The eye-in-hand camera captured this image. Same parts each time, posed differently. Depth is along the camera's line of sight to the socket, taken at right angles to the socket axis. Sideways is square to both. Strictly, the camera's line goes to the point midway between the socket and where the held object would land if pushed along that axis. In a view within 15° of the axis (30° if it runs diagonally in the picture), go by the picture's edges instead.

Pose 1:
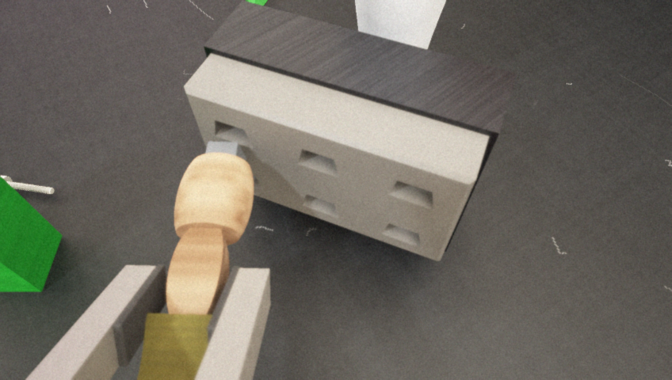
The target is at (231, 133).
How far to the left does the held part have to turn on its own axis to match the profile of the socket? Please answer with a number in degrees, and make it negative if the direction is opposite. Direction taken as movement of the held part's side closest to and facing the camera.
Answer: 1
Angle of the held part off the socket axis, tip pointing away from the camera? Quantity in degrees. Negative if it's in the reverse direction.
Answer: 13
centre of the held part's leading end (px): (225, 148)
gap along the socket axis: 4 mm

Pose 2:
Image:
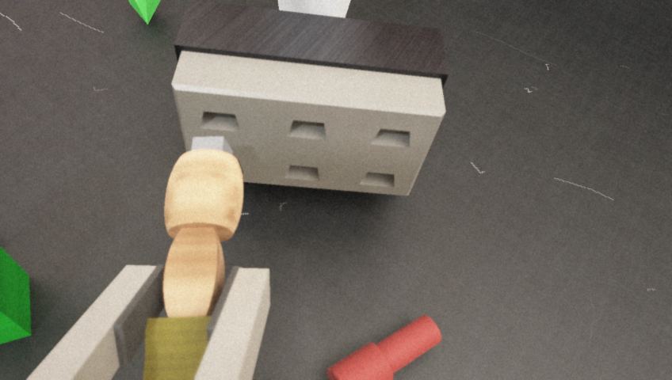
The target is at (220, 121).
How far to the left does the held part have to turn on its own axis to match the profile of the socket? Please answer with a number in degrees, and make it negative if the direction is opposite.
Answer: -6
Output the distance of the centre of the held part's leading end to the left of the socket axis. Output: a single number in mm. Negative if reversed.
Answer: 1
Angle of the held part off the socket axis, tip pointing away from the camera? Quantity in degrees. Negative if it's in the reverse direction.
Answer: -2
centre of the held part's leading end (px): (210, 143)
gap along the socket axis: 15 mm

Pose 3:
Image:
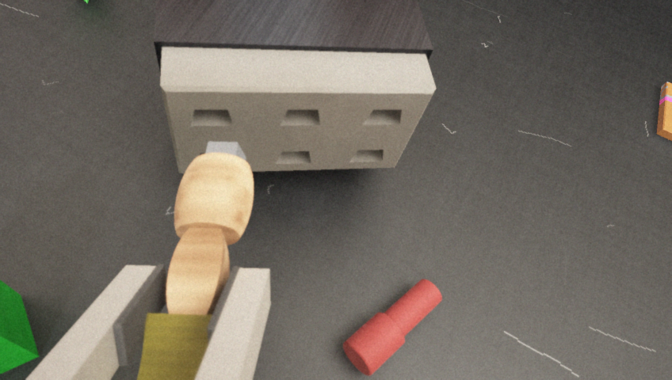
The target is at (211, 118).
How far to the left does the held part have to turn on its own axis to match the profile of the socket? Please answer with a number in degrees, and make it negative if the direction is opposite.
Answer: -9
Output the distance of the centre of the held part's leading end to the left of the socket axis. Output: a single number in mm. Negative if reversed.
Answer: -4
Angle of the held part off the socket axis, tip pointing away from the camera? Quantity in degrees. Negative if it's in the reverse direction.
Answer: 5
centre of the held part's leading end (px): (225, 148)
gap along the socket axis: 13 mm

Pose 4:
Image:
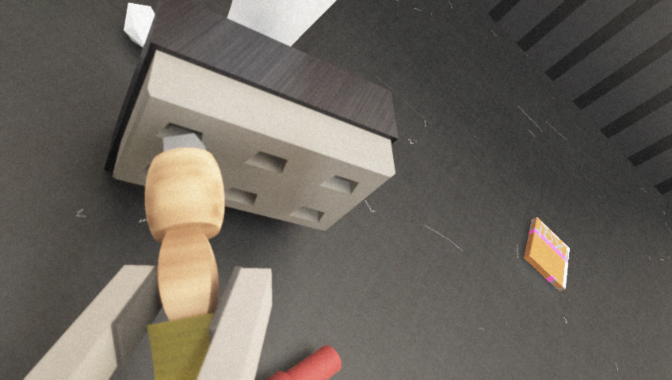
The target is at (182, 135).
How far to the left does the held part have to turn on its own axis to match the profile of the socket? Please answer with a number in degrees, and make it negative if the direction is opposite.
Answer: -31
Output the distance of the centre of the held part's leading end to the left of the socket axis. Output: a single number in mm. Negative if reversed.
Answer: 0
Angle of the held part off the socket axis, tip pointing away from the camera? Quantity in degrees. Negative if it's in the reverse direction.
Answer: -1
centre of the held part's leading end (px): (182, 141)
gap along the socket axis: 4 mm

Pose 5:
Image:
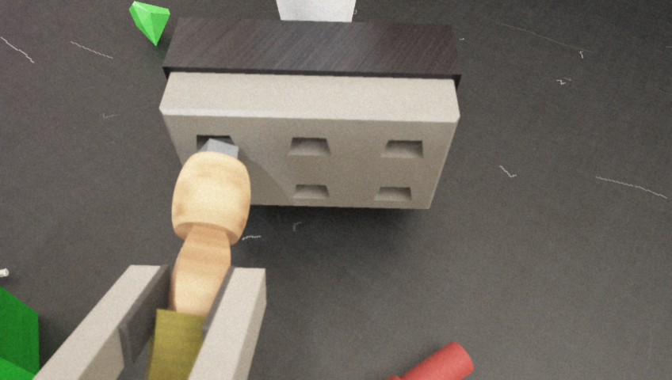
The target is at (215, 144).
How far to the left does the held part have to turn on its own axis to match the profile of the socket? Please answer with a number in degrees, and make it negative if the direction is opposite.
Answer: 25
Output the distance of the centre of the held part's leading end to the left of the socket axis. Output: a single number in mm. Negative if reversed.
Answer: -2
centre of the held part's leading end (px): (221, 148)
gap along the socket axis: 1 mm

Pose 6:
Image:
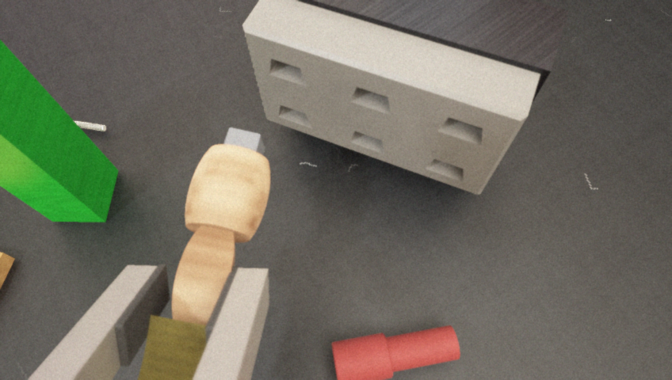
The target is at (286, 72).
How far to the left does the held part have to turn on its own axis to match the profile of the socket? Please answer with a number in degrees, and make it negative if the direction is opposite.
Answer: 11
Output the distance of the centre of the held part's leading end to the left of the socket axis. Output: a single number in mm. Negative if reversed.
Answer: 1
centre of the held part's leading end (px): (245, 136)
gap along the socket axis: 29 mm

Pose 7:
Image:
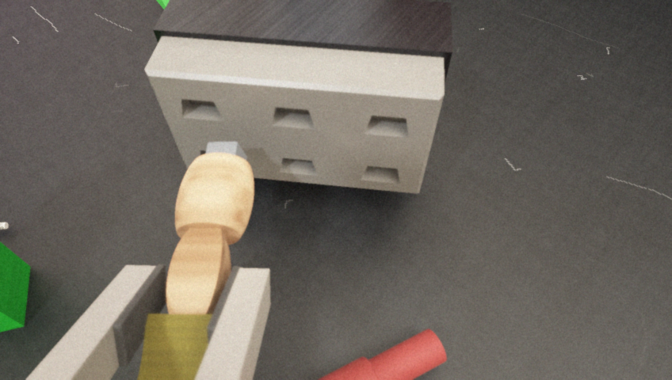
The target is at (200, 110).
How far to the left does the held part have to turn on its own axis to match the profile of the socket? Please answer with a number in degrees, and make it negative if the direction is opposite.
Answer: -2
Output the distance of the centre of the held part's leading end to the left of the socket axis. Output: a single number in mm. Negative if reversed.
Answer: -12
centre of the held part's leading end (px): (225, 148)
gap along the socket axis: 10 mm

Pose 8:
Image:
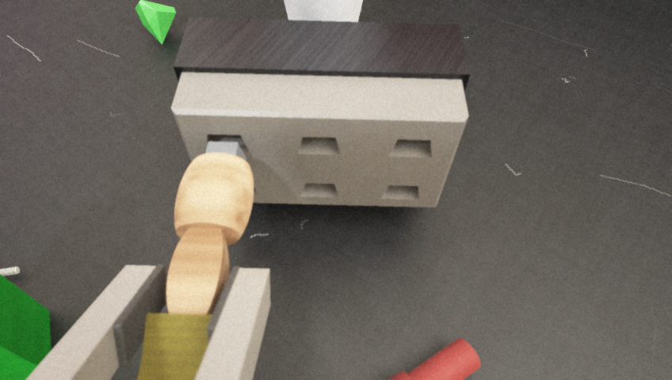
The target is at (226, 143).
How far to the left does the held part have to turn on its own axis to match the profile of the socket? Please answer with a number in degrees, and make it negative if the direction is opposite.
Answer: 0
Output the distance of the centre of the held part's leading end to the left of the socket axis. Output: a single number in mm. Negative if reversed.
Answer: 0
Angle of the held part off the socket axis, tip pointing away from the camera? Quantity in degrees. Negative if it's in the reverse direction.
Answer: 0
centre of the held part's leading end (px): (225, 148)
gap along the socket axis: 2 mm
